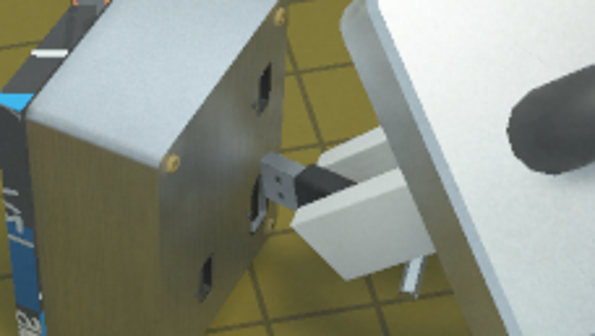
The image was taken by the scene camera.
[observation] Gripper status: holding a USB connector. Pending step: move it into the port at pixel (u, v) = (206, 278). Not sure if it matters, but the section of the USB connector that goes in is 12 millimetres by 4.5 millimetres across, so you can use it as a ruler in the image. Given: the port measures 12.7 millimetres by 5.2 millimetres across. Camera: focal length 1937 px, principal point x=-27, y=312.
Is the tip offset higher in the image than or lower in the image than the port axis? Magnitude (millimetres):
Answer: Higher, 28.8 mm
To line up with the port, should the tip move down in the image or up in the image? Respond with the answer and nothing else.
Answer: Down
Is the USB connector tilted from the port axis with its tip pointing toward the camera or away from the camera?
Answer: Away
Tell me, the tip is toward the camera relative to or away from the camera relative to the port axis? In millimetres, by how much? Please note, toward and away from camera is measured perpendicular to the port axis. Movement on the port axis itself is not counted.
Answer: Away, 4.9 mm
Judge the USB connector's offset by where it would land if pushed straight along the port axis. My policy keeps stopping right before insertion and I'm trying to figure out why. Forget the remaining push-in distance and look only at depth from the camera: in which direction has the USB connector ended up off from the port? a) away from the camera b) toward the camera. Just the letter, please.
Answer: a
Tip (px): x=268, y=174
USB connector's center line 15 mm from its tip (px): x=315, y=196
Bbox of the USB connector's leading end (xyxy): [258, 150, 277, 197]
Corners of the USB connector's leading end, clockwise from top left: x=258, y=160, x=270, y=150, x=277, y=187, x=265, y=197
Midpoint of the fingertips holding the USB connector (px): x=334, y=216
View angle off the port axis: 73°
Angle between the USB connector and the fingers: 39°
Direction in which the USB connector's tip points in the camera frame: [-0.65, -0.39, 0.65]
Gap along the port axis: 3.0 mm
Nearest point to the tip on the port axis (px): x=217, y=282
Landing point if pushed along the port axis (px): x=256, y=169
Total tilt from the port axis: 19°
